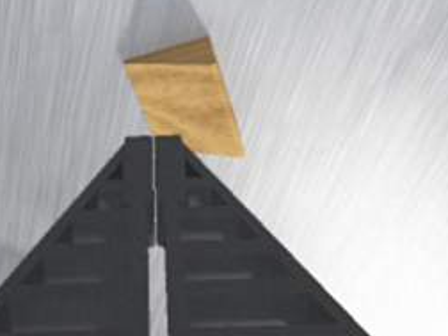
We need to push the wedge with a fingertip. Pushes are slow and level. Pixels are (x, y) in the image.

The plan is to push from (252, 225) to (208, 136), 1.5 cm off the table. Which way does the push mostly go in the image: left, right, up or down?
up

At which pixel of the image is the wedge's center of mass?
(194, 100)

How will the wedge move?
It slides along with almost no turn.
